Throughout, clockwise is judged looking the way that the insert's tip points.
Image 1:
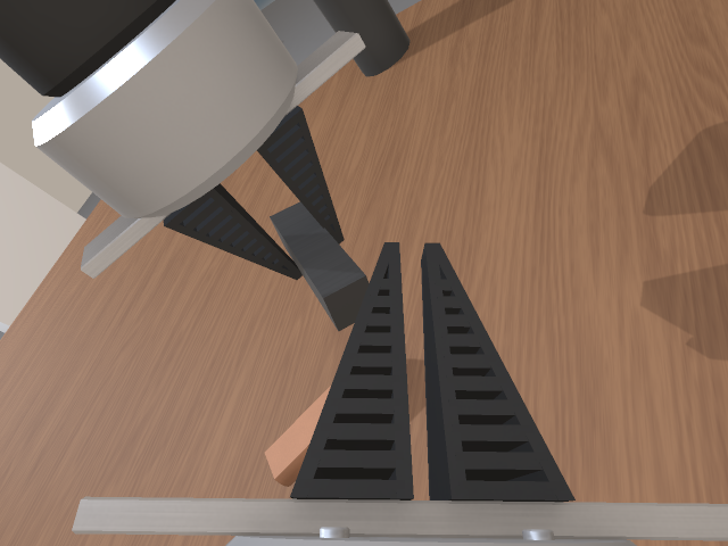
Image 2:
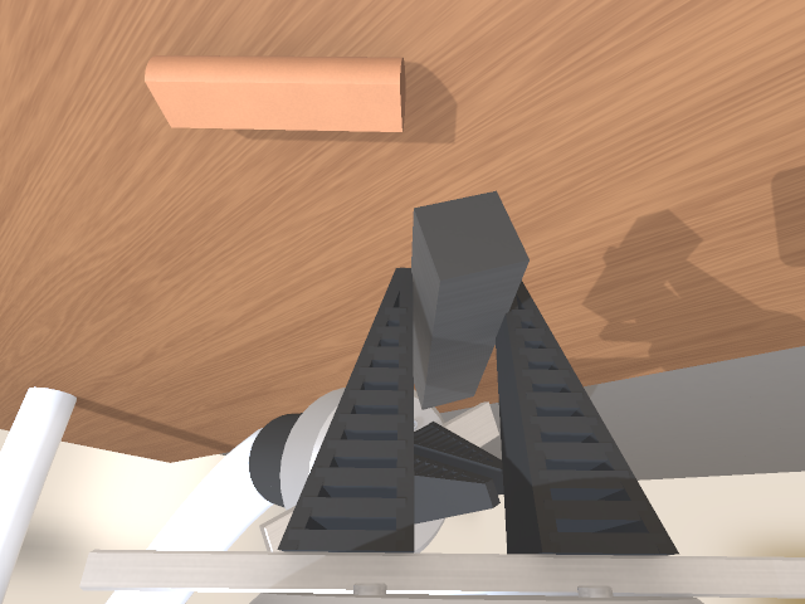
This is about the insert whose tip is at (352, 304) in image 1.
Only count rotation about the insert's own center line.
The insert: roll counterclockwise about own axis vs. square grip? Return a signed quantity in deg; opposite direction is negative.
16
